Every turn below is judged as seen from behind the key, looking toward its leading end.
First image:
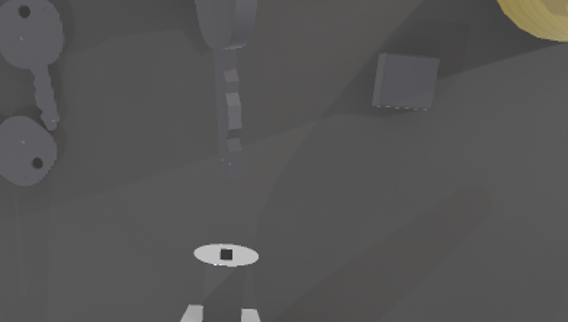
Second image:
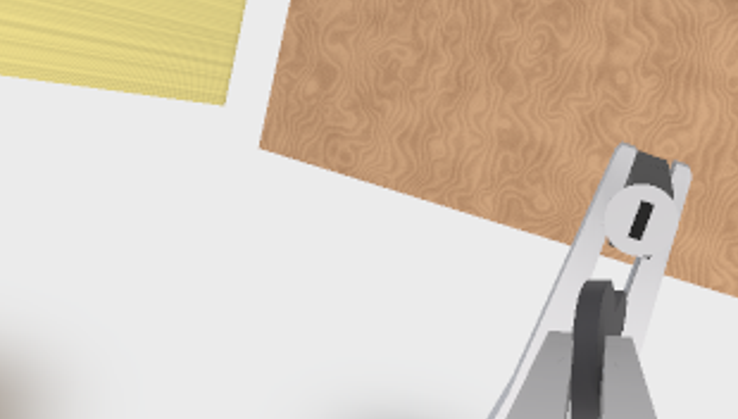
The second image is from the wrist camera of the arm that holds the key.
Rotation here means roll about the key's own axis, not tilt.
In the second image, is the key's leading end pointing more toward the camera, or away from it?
away
